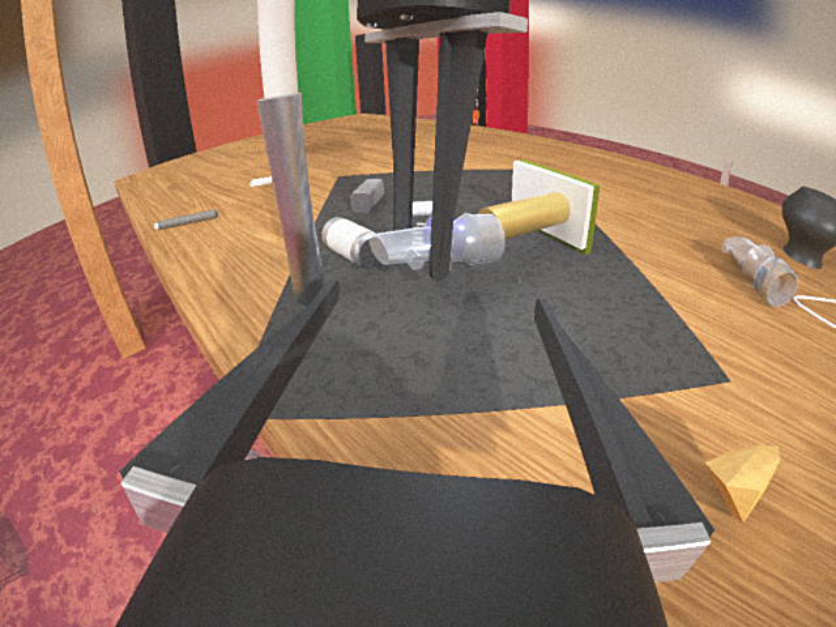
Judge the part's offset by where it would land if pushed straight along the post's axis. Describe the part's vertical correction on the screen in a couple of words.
Move it up
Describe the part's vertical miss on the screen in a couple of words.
Too far down
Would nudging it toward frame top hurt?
No
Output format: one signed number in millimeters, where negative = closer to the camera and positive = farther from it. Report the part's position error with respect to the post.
-13.7
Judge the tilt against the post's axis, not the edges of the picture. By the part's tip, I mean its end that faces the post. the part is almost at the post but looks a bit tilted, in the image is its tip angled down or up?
its tip is angled down.
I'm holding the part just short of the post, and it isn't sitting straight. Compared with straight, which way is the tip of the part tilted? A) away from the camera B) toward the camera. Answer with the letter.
B
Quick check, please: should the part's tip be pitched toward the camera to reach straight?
No
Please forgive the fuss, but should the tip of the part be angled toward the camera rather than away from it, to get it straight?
No
